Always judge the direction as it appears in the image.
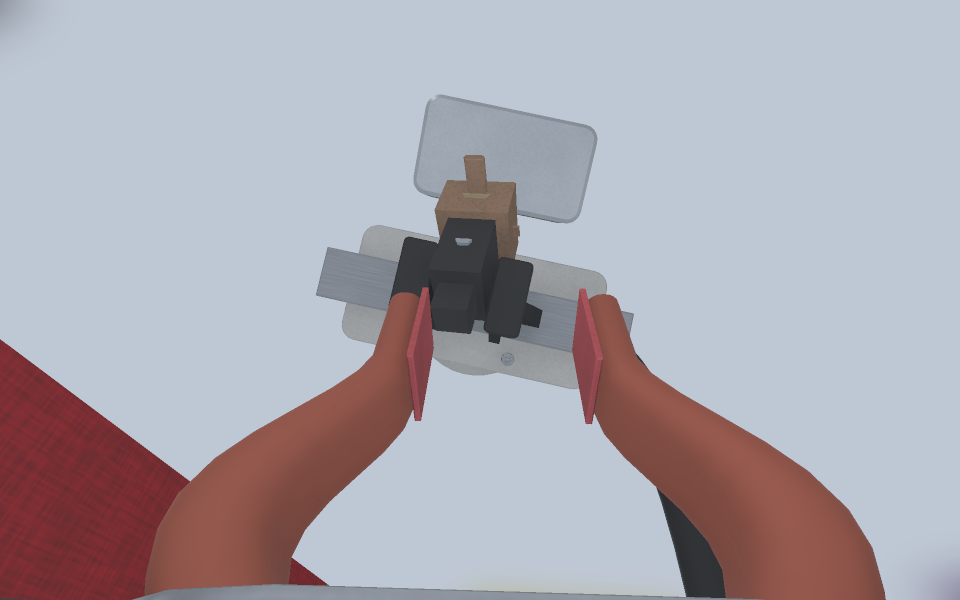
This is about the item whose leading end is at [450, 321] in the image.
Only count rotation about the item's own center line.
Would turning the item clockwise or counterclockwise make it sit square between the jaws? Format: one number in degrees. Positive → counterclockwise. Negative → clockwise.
-11.5

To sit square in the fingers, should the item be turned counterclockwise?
no
